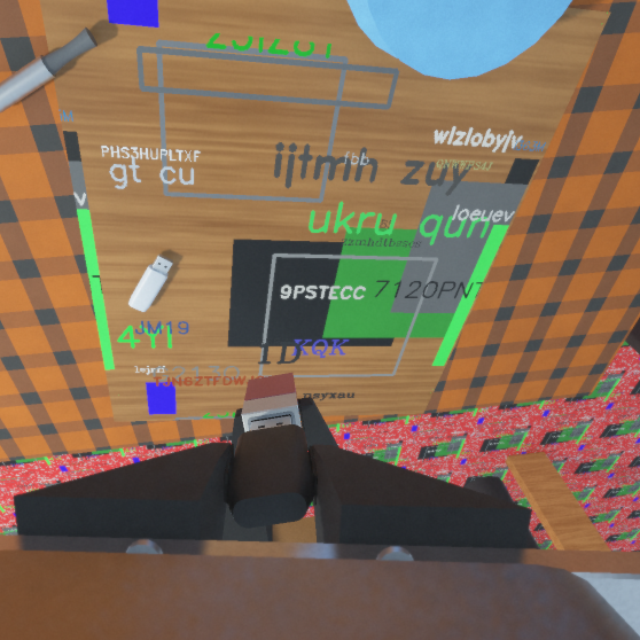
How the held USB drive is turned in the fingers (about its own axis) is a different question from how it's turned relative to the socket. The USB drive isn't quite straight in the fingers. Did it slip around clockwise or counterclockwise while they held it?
It slipped around counterclockwise, 11 degrees.

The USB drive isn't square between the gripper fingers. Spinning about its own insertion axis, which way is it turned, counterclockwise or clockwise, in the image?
counterclockwise
